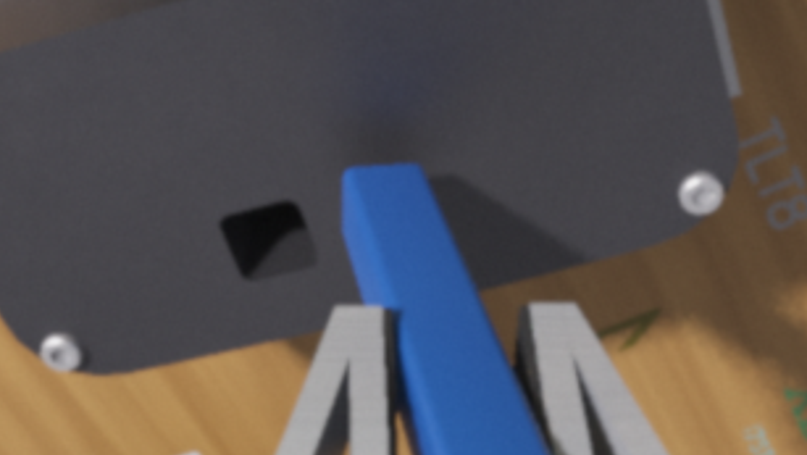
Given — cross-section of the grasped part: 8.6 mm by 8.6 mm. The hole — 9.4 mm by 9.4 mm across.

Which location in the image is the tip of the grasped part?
(383, 202)
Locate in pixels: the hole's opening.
(269, 241)
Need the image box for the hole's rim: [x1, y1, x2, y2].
[215, 197, 322, 283]
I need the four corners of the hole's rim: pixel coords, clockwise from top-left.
(215, 217), (295, 197), (322, 264), (244, 283)
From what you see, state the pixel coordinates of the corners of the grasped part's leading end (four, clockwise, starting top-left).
(343, 168), (424, 163), (423, 235), (343, 241)
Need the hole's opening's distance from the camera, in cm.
16.9 cm
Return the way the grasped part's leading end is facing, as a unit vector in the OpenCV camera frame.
[-0.13, -0.27, 0.95]
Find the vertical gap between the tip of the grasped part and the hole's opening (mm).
5.8 mm
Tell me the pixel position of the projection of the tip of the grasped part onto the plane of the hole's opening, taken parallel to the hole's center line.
(384, 173)
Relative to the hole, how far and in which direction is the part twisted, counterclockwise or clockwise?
It's twisted 18° clockwise.
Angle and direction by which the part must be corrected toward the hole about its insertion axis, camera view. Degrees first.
18° counterclockwise
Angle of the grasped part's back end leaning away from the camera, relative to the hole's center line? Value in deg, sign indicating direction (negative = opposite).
-7
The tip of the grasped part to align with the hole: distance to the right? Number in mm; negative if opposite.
-12.0
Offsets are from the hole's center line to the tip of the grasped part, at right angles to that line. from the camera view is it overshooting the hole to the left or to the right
to the right
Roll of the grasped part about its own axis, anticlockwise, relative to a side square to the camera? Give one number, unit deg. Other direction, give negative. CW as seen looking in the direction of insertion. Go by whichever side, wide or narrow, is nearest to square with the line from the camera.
-19
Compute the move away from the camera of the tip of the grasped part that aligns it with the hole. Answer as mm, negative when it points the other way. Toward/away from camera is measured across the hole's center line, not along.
+9.9
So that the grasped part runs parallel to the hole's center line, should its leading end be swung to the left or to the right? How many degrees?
right, 9°
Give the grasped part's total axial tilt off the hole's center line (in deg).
11°
